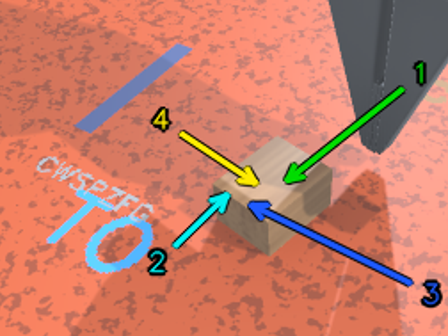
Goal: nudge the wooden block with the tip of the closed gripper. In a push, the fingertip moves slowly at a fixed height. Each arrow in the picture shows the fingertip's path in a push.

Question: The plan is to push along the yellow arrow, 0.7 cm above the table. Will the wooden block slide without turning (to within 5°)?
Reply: Yes.
